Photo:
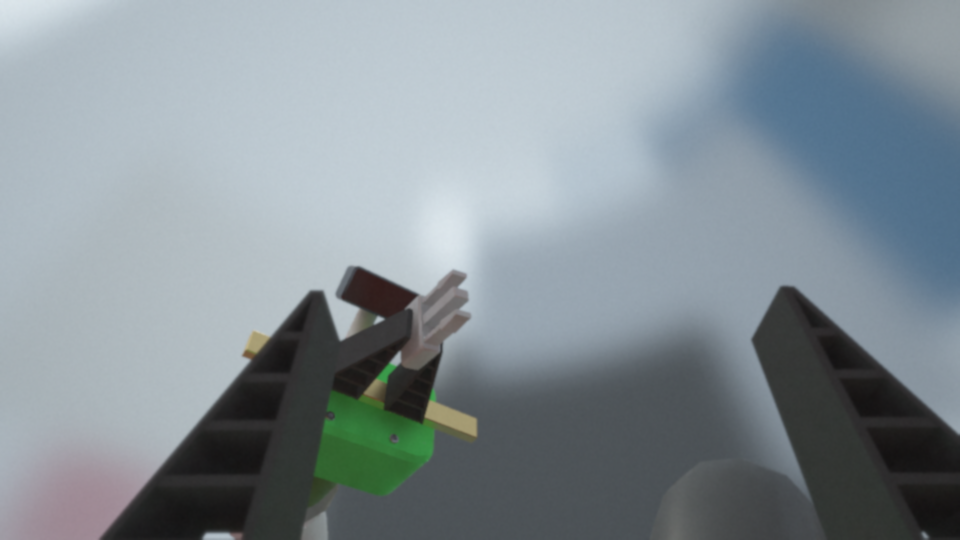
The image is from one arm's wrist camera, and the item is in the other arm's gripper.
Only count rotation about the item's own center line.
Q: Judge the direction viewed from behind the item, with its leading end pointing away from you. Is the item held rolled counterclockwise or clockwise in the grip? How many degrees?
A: 12 deg clockwise
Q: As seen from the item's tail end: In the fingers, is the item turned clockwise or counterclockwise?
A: clockwise
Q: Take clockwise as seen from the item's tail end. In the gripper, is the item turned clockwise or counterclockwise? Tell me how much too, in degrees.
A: 12 deg clockwise
